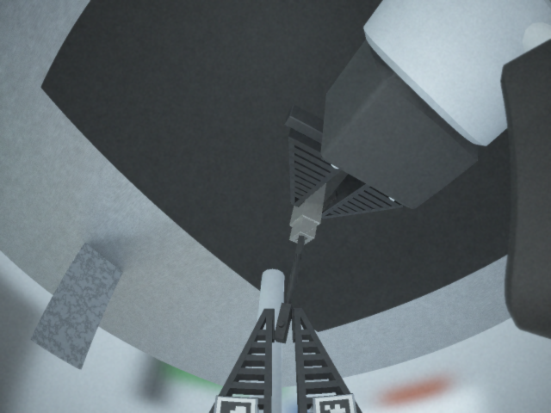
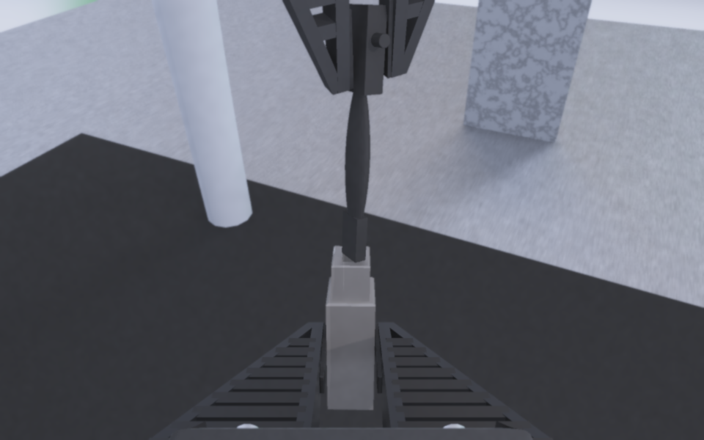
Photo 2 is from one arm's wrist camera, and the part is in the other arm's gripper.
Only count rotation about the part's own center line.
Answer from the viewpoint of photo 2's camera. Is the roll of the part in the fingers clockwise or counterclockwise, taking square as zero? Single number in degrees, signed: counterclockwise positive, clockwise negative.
8
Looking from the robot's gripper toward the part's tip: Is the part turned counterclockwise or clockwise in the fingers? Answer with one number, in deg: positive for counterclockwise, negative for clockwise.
8
